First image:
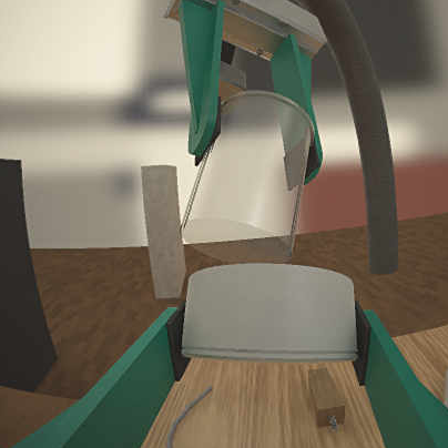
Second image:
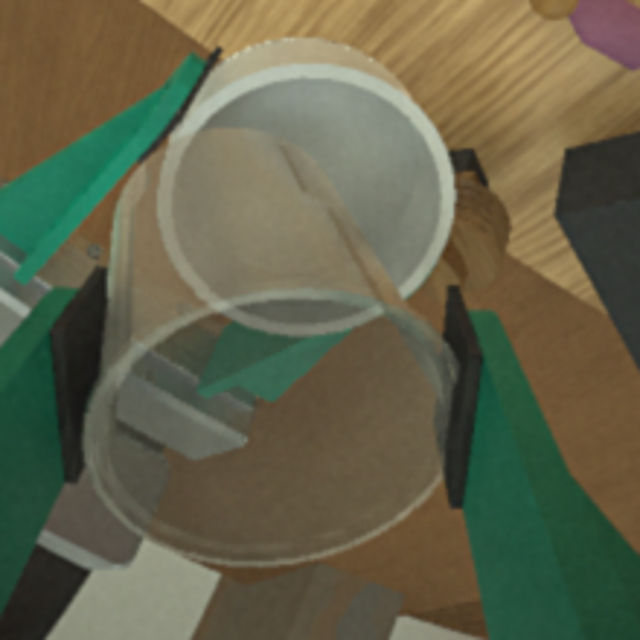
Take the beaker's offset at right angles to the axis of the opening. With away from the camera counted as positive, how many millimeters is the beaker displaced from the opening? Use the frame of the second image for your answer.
-2.0 mm
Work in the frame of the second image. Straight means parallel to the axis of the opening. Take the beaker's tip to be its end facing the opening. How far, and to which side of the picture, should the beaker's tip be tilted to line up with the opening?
7° to the right
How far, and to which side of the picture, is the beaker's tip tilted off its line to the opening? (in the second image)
7° to the left
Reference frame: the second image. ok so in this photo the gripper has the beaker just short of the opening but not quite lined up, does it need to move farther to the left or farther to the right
farther to the right
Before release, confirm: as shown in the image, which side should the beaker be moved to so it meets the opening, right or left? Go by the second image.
Right
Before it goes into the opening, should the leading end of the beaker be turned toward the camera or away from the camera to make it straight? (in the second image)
away
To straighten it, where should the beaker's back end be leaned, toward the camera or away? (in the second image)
It should be leaned toward the camera.
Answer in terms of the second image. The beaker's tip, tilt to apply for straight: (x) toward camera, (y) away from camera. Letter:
y
